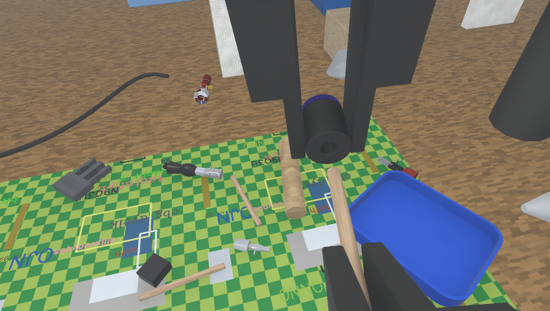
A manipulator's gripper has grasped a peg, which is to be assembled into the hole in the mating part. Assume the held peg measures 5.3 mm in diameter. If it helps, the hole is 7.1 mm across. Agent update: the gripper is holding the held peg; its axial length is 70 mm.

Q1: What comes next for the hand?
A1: It's lined up and straight, so guide it straight in.
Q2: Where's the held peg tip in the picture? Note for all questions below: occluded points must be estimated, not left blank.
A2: [333, 170]
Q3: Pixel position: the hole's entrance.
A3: [328, 149]
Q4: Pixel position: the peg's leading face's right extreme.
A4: [338, 169]
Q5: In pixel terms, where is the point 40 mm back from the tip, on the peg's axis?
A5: [353, 265]
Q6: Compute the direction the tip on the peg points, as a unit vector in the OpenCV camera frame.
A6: [-0.04, -0.73, 0.68]
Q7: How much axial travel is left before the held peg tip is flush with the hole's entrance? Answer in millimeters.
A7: 11.4 mm
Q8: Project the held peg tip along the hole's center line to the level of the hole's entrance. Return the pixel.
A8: [328, 150]
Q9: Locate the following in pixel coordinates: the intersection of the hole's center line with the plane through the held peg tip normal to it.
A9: [333, 169]
